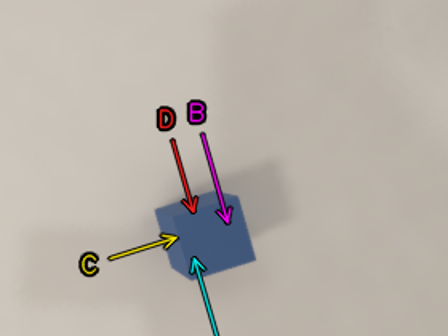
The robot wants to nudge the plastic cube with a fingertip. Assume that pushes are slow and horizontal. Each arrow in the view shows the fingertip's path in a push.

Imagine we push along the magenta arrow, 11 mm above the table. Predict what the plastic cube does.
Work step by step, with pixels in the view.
The push goes from (202, 134) to (227, 222).
In the view, it goes mostly down.
The center of mass is at (202, 233).
The push's line passes right of the center of mass.
Pushing down, right of the center of mass, turns it clockwise.
Answer: It slides, and turns clockwise by about 30° (seen from above).
